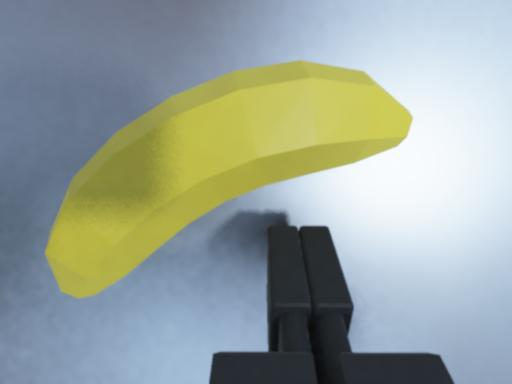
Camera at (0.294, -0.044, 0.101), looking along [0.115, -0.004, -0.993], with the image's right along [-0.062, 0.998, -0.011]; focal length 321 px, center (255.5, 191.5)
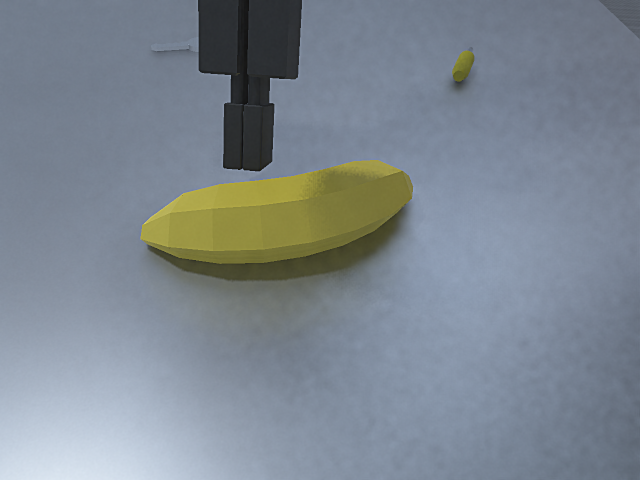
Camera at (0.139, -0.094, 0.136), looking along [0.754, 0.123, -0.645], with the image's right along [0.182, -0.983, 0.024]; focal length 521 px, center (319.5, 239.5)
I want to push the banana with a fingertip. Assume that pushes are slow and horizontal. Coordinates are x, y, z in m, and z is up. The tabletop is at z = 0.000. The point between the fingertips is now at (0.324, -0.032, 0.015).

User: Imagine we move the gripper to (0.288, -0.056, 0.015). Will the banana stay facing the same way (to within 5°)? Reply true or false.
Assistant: false
